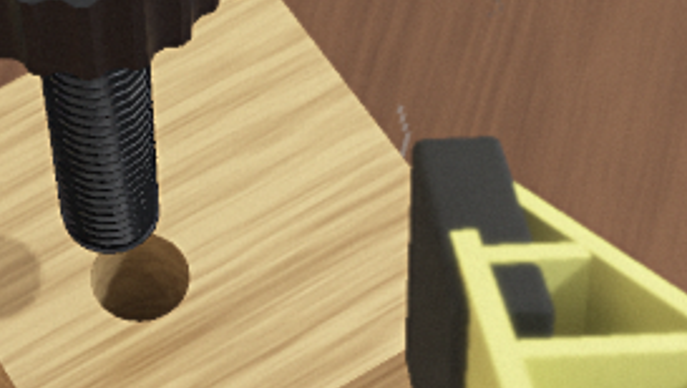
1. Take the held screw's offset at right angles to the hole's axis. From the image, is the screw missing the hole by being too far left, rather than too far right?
Yes
